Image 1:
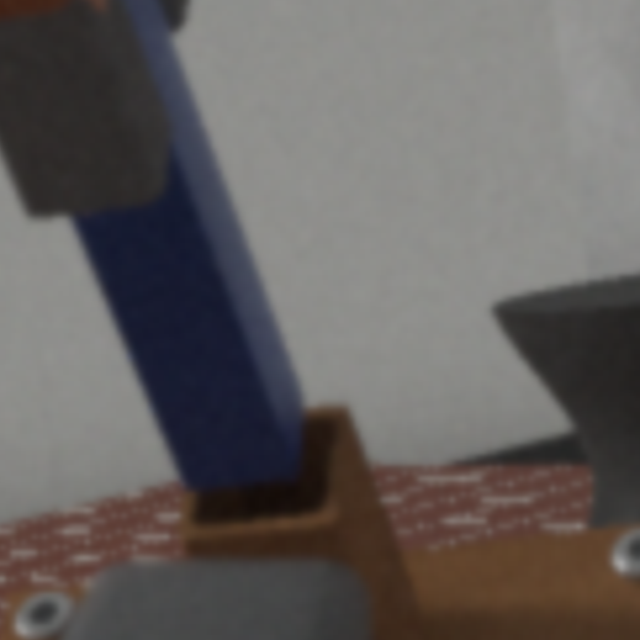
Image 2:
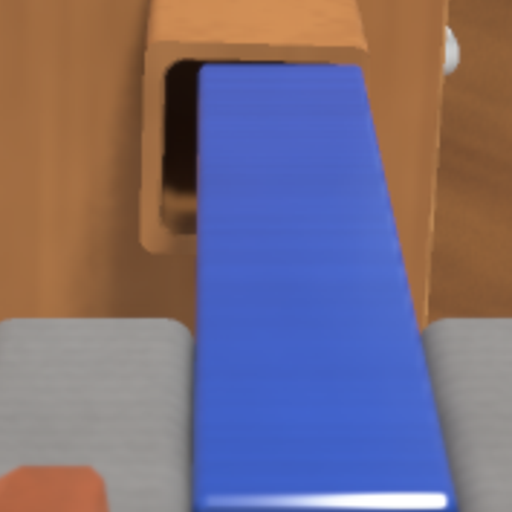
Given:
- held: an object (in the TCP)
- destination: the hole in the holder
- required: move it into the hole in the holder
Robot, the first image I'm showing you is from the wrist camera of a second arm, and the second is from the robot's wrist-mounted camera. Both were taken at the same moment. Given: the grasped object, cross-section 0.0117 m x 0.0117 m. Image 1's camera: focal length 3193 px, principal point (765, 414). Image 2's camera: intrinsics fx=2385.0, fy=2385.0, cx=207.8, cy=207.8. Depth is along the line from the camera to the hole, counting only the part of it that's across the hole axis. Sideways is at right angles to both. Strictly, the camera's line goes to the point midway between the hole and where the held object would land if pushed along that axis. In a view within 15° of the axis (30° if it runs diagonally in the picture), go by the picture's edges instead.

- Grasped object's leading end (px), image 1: (245, 443)
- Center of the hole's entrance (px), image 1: (264, 470)
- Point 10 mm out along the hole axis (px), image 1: (237, 401)
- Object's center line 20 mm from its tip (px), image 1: (189, 302)
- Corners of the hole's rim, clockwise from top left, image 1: (207, 429), (335, 414), (323, 512), (192, 527)
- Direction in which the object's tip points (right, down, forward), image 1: [0.15, 0.68, 0.72]
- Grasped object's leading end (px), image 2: (279, 141)
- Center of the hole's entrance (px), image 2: (253, 151)
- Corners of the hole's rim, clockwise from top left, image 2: (165, 61), (349, 67), (340, 240), (160, 234)
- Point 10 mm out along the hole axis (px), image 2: (256, 196)
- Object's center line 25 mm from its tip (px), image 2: (291, 264)
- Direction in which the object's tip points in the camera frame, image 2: [0.00, -0.33, 0.94]
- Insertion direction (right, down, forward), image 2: [0.00, -0.33, 0.94]
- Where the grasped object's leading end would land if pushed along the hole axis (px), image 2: (278, 132)
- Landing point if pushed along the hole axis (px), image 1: (251, 459)
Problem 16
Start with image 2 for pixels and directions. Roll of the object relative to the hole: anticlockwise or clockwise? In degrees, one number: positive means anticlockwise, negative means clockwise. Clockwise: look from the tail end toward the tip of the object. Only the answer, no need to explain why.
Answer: 2
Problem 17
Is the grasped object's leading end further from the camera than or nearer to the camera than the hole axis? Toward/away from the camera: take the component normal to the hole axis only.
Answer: Nearer
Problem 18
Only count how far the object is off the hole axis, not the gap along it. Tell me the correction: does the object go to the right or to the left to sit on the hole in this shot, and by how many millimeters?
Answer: To the left, 1.9 millimeters
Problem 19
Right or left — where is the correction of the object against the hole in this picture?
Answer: Left
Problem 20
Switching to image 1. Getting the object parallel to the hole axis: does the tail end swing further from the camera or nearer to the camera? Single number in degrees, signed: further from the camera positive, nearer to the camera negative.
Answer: 0
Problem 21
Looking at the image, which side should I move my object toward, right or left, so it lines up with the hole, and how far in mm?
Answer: Right, 0.8 mm
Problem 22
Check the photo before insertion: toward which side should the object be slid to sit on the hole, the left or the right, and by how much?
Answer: The right, 0.8 mm
